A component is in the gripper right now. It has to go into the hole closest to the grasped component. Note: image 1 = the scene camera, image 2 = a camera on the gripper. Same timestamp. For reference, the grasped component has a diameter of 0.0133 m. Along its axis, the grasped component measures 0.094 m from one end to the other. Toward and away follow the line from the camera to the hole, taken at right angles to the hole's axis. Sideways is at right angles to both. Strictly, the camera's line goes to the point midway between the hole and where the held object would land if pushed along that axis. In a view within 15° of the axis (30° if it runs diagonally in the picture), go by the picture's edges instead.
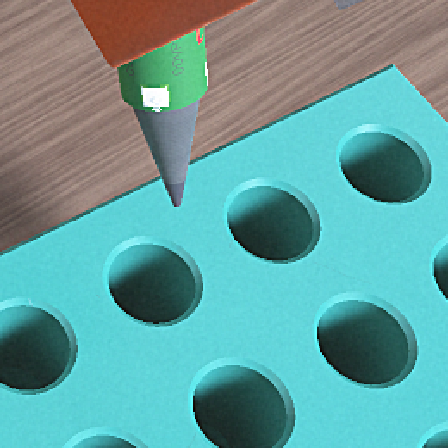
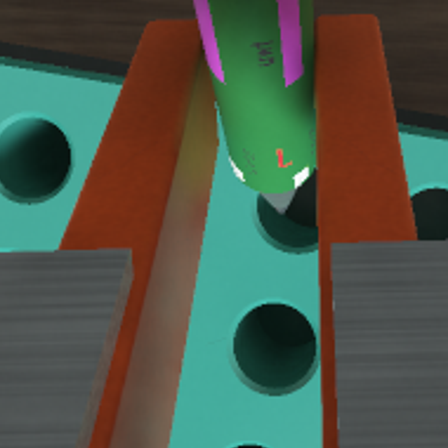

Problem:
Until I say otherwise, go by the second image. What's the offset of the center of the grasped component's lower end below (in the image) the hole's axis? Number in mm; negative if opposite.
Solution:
-1.9
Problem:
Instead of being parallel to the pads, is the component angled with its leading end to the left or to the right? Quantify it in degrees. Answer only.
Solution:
0 degrees
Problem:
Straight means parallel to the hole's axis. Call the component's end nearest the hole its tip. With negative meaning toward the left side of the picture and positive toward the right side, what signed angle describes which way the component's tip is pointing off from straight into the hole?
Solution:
-3°
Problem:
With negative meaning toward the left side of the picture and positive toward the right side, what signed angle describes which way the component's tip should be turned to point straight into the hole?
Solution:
+3°
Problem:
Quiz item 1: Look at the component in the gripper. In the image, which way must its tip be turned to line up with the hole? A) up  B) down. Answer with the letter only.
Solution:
A
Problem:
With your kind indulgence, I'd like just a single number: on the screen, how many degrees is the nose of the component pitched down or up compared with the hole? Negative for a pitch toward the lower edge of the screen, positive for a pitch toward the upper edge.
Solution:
-27°
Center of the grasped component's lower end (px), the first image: (177, 204)
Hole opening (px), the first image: (152, 280)
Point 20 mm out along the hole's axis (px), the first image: (175, 232)
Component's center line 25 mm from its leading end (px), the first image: (163, 79)
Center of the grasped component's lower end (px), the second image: (281, 210)
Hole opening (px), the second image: (297, 205)
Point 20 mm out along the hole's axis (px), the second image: (286, 216)
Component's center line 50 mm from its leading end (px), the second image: (262, 63)
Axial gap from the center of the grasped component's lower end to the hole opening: 27.3 mm
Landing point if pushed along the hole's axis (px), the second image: (297, 196)
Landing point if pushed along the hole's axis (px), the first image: (145, 273)
